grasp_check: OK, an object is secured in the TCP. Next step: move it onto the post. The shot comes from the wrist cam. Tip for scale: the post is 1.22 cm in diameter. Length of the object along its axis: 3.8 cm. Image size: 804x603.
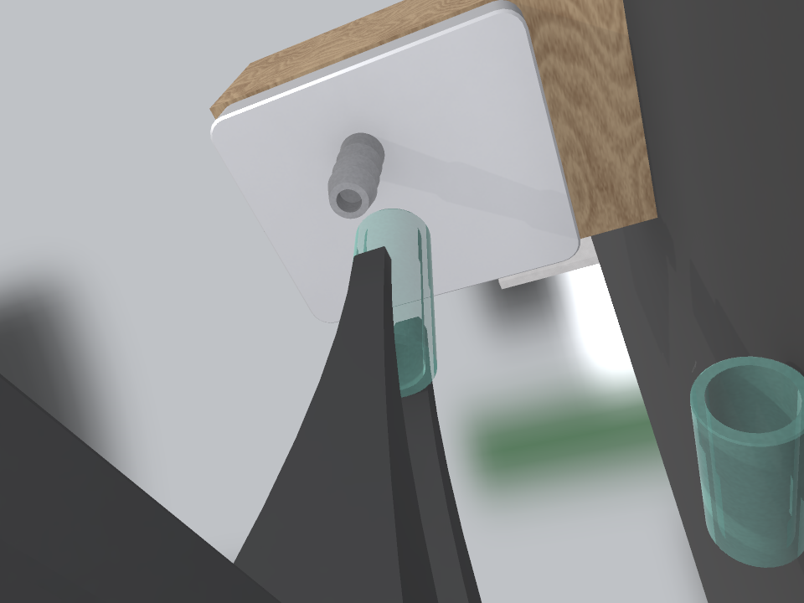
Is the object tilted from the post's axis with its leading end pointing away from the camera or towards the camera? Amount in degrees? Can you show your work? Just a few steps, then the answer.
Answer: Leading end at [393, 239]
10 mm back along its center line: [392, 267]
If it were straight, that would be at [389, 264]
The difference has a component of 2.7 px away from the camera
At about 3.97 px/mm, that's 2.7 / 3.97 = 0.7 mm
Its rear end leans asin(0.7 / 10) = 4° that way, so its leading end points towards the camera
Answer: Towards, 4 degrees

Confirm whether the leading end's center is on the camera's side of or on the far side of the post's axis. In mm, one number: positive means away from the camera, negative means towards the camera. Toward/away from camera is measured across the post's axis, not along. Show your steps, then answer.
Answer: Leading end at [393, 239], post at [349, 201]
Gap along the axis ≈ 12.4 mm
Pushed straight on, it lands at [397, 212]
Its miss has a component of 0.7 px away from the camera
Scale that way ≈ 3.73 px/mm
Offset = 0.7 / 3.73 = 0.2 mm
Answer: 0.2

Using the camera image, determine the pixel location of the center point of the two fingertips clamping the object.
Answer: [392, 291]

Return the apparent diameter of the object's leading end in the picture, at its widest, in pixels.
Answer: 75 px

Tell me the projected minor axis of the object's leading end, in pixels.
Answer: 61 px

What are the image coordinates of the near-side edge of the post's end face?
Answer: [352, 183]

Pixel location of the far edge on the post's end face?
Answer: [345, 218]

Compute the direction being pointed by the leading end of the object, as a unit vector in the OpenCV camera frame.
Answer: [0.01, -0.67, 0.75]
